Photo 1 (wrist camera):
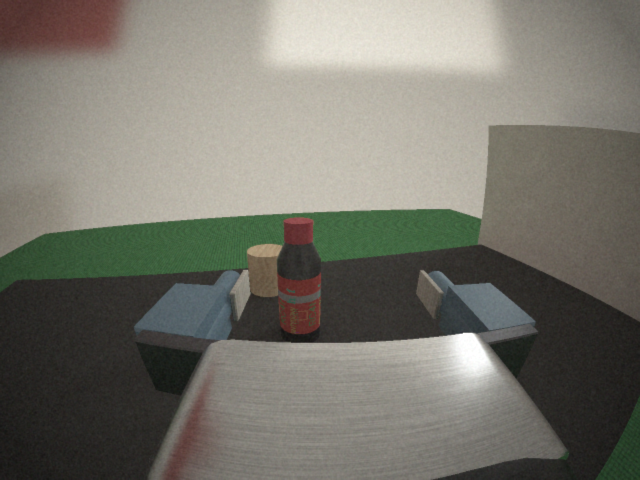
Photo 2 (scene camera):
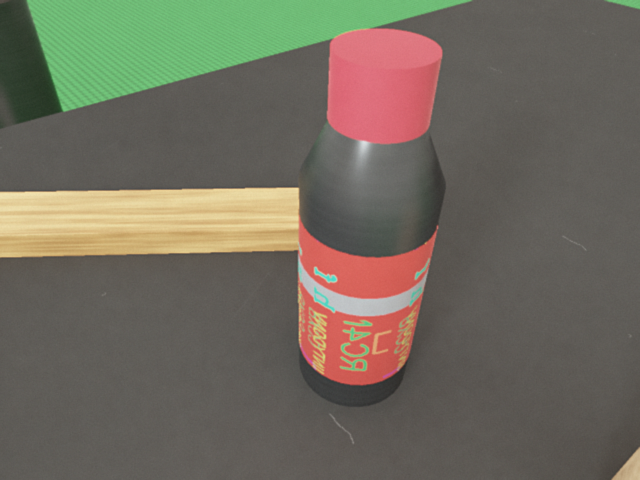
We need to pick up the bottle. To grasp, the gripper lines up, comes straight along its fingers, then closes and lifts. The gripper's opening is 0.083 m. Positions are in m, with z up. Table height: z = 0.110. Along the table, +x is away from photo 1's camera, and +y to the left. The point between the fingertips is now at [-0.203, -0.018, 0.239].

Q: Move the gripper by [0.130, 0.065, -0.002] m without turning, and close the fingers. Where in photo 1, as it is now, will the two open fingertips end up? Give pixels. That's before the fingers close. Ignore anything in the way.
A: [218, 222] and [302, 222]

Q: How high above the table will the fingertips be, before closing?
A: 0.127 m

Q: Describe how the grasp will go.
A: A finger hits the bottle on the way in.

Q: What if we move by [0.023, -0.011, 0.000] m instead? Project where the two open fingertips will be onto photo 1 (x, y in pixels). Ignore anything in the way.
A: [278, 264] and [422, 264]

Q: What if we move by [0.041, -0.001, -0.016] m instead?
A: [268, 277] and [395, 277]

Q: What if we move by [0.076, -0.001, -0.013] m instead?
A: [275, 253] and [384, 254]

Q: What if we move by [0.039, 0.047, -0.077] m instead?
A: [213, 345] and [321, 351]

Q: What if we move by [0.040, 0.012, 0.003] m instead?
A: [246, 249] and [379, 250]

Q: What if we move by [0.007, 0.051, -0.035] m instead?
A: [179, 324] and [315, 333]

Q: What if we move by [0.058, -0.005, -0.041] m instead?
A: [279, 297] and [390, 297]

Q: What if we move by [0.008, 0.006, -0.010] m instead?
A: [244, 291] and [399, 292]
